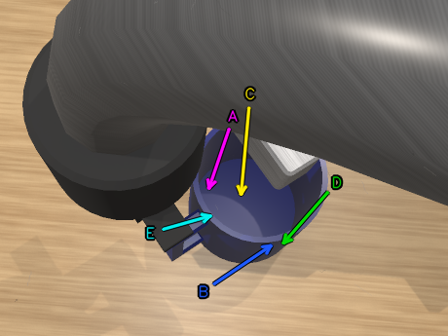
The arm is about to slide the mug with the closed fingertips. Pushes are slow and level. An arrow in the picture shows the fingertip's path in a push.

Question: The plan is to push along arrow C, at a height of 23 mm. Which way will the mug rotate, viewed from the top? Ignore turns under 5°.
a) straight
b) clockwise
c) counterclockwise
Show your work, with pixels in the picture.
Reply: The push goes from [248, 107] to [241, 194].
In the picture, it goes mostly down.
The center of mass is at [242, 200]. Projected to the push's height, it's at [239, 206].
The push's line passes through the center of mass.
Pushing down, through the center of mass, slides it with almost no turn.
Answer: a
